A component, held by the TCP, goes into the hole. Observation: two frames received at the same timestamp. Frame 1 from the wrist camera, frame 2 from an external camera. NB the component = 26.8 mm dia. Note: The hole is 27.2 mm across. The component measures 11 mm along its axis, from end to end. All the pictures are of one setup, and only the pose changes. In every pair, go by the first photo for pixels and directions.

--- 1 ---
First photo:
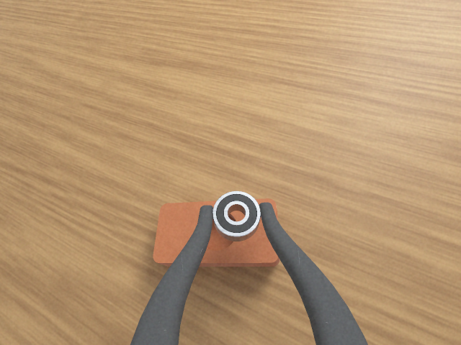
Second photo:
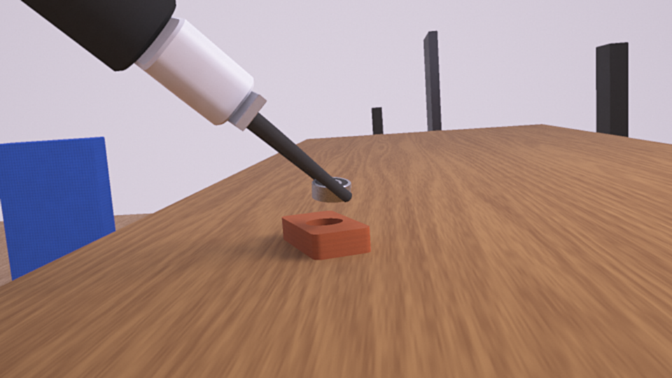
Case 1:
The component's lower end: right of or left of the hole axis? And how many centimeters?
1.65 cm right
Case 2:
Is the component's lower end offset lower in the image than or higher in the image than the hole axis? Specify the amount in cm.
0.04 cm higher
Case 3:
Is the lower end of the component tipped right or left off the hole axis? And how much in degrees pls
10 deg left
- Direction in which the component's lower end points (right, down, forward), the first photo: [0.02, 0.47, 0.88]
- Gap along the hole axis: 2.01 cm

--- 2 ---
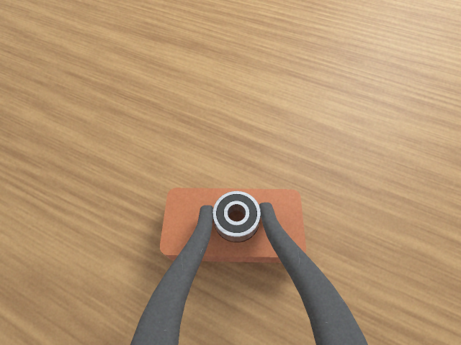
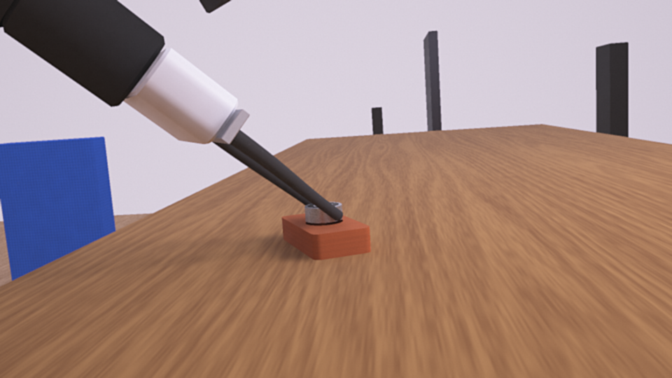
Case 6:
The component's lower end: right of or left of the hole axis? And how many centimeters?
0.00 cm
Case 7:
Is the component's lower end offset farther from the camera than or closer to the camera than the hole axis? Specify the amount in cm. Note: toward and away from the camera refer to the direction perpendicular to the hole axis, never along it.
0.00 cm
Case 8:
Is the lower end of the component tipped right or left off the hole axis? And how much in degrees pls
0 deg
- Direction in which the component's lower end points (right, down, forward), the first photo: [0.02, 0.47, 0.88]
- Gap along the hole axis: 0.17 cm

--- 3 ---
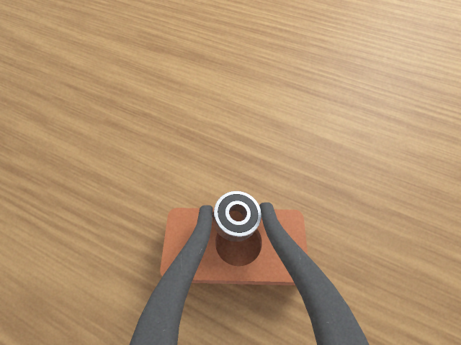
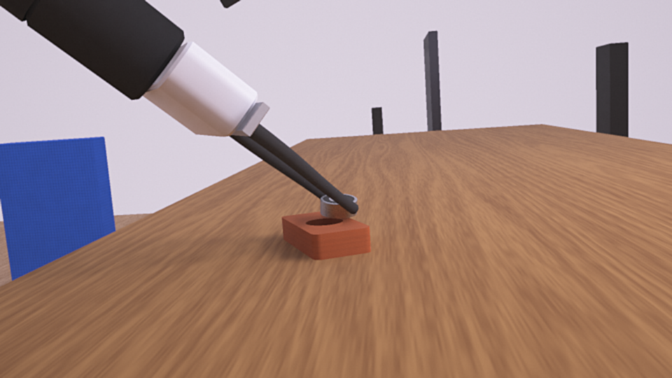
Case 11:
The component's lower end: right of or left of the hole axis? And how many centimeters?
0.21 cm left
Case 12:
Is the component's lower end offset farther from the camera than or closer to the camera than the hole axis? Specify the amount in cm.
1.22 cm farther
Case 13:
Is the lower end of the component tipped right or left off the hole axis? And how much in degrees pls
10 deg left
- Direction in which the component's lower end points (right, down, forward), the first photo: [-0.15, 0.48, 0.87]
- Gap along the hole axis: 0.49 cm

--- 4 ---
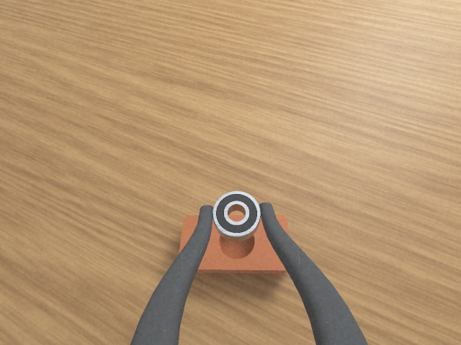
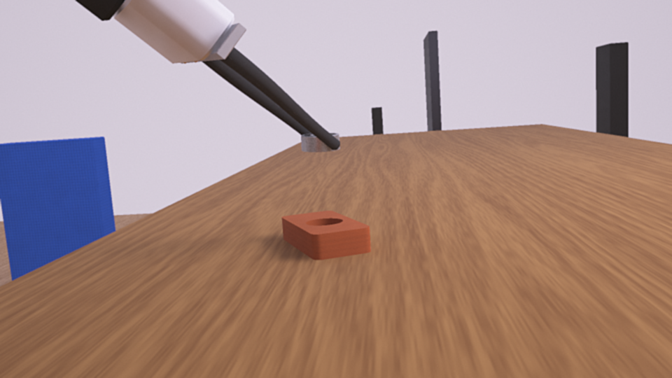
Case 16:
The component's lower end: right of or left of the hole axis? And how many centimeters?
0.33 cm right
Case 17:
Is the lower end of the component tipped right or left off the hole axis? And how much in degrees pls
4 deg left
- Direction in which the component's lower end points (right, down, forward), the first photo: [0.02, 0.47, 0.88]
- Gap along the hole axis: 5.22 cm

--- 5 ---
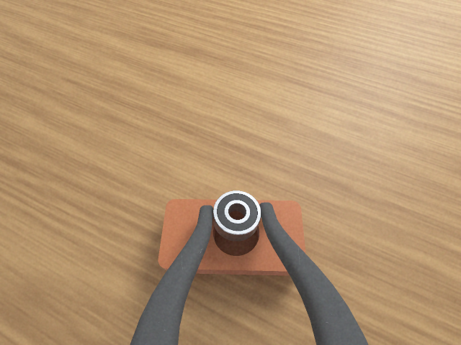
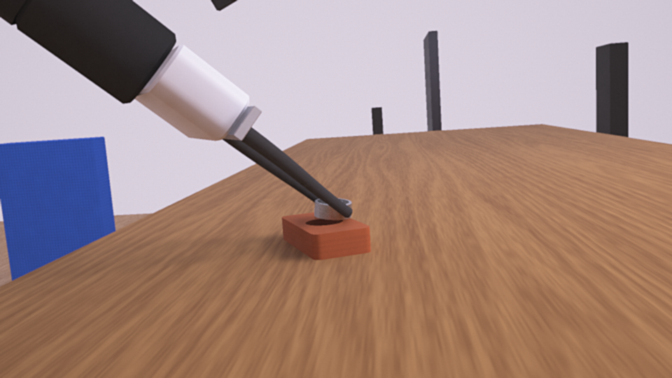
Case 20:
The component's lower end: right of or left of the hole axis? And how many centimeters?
0.01 cm left
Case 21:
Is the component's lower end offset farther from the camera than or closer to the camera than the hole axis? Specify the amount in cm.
0.68 cm farther
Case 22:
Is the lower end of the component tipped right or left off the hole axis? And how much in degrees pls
5 deg left
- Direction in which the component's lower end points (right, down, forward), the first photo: [-0.06, 0.54, 0.84]
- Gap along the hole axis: 0.36 cm

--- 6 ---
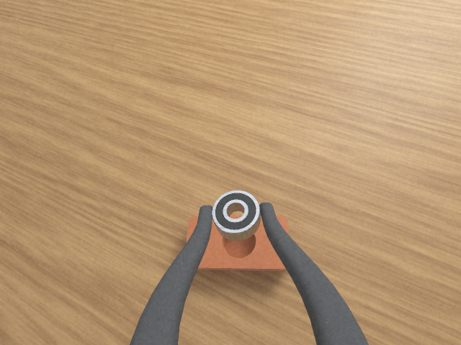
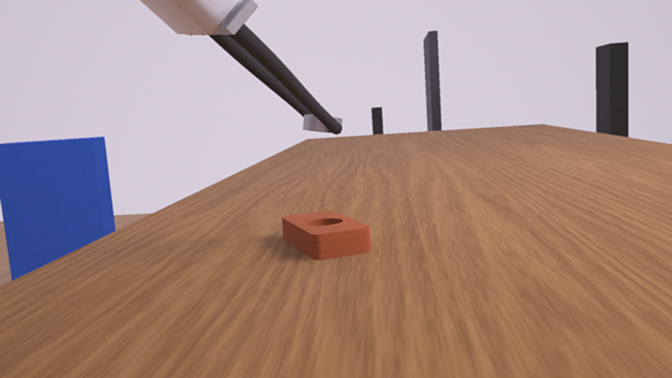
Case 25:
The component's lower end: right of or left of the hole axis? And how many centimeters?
0.67 cm right
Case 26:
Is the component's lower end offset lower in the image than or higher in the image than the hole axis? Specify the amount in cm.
0.04 cm higher
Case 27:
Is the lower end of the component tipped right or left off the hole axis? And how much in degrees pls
0 deg
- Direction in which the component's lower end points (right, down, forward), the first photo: [0.14, 0.58, 0.80]
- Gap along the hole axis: 6.47 cm
